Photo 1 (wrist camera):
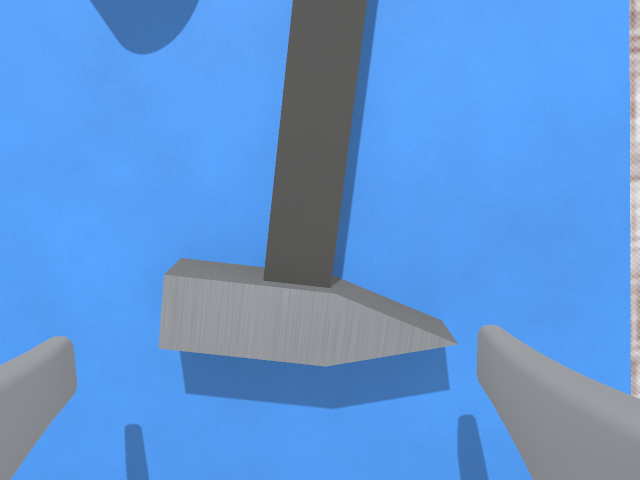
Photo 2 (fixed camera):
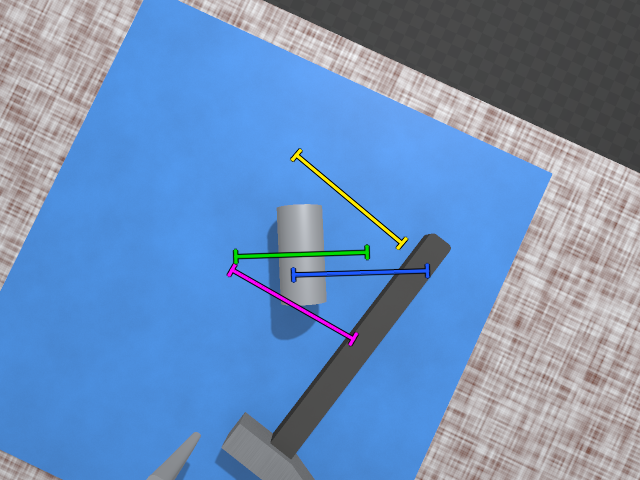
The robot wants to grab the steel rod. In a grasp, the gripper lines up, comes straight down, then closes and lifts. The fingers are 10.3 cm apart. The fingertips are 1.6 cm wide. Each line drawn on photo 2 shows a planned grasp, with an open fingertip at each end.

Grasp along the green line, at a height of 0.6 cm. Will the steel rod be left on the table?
No.

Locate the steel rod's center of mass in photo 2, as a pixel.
(301, 254)
